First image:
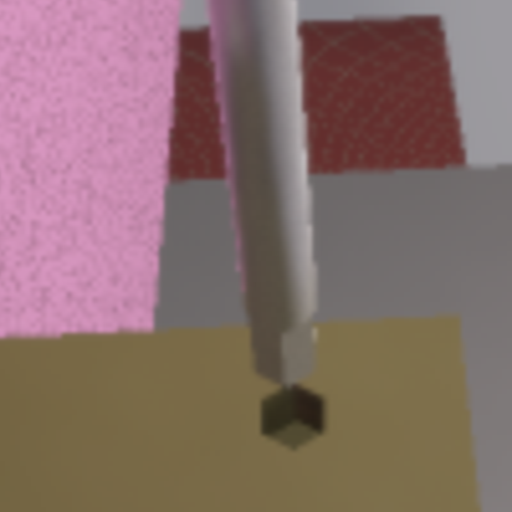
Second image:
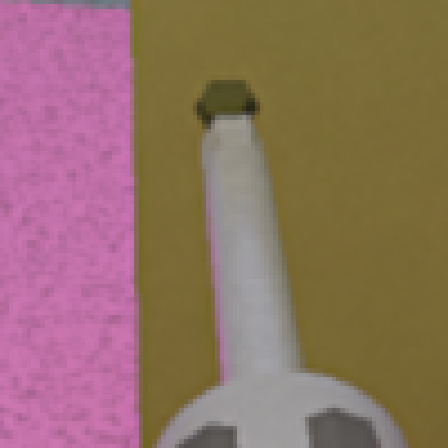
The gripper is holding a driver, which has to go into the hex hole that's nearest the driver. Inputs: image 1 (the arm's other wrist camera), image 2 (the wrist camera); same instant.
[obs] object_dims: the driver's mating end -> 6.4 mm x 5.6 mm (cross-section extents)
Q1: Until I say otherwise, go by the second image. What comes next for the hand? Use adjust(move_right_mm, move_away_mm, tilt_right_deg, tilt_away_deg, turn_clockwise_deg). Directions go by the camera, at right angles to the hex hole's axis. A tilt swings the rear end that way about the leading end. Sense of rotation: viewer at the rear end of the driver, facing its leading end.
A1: adjust(0.0, -0.3, 0, 0, 0)
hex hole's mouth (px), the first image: x=293, y=415
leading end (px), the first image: x=285, y=358
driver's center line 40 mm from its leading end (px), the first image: x=259, y=87
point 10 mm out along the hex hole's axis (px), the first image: x=288, y=361
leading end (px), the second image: x=231, y=142
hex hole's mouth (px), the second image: x=227, y=108
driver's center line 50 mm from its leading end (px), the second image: x=258, y=338
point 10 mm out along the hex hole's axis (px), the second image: x=230, y=137
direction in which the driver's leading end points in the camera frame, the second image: [-0.01, -0.56, 0.83]
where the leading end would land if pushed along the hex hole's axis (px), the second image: x=227, y=110
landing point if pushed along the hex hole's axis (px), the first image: x=290, y=416

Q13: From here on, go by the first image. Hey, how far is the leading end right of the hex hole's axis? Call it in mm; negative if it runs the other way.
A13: -0.3

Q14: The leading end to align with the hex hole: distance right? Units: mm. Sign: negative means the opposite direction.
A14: +0.3

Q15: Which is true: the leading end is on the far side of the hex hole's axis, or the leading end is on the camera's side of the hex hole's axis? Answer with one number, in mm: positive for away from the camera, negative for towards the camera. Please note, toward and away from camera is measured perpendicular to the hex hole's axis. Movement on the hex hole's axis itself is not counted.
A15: 0.0
